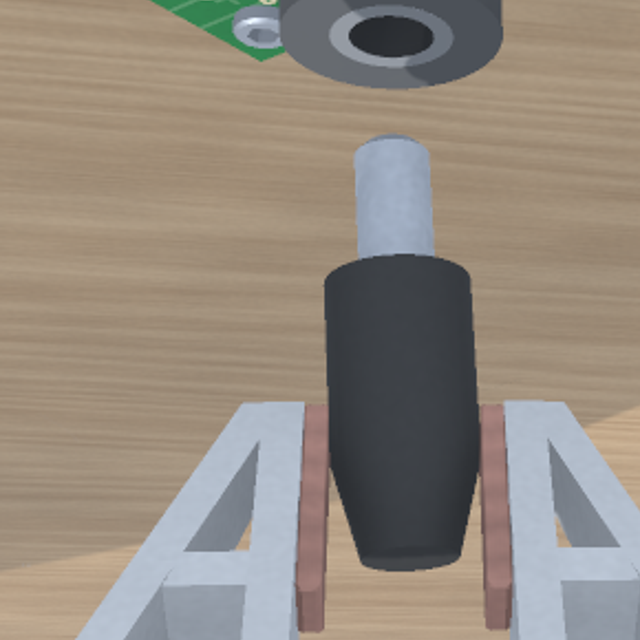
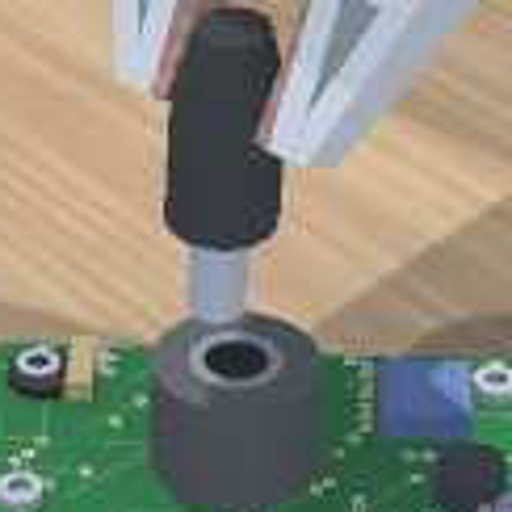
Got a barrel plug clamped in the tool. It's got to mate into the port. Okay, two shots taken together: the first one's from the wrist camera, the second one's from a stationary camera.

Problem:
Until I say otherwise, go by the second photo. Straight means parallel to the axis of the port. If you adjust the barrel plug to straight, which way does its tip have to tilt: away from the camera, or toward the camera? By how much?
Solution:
Toward the camera, 2 degrees
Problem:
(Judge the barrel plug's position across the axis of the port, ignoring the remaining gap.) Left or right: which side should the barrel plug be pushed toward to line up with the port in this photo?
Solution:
right
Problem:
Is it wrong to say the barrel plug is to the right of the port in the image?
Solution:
Yes
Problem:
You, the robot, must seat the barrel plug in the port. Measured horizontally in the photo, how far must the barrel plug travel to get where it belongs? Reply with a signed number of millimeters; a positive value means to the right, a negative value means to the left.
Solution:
+2.0 mm
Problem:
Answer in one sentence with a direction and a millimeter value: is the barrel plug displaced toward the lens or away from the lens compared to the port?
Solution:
It is displaced 2.3 mm toward the lens.
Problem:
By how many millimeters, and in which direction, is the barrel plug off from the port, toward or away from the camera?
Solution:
2.3 mm toward the camera
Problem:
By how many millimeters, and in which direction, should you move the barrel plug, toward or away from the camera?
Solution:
2.3 mm away from the camera
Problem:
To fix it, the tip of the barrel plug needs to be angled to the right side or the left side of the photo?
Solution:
It needs to be angled to the right side.
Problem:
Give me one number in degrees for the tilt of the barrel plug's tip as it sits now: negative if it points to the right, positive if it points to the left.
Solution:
+2°
